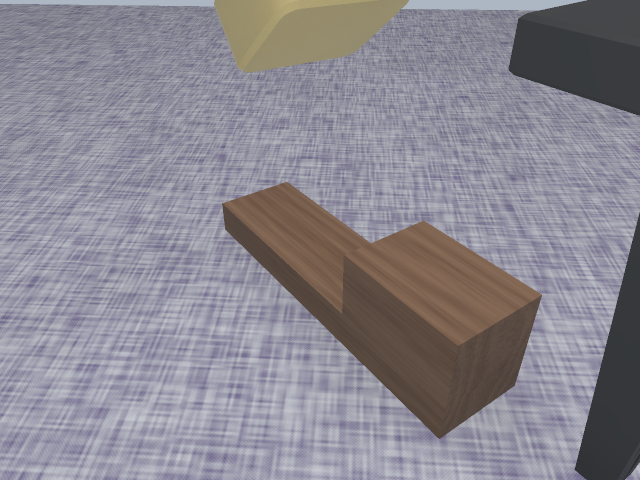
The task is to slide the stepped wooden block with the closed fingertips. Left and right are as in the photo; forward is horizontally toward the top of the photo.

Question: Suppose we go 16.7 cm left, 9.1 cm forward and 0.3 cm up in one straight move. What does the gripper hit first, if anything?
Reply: The stepped wooden block
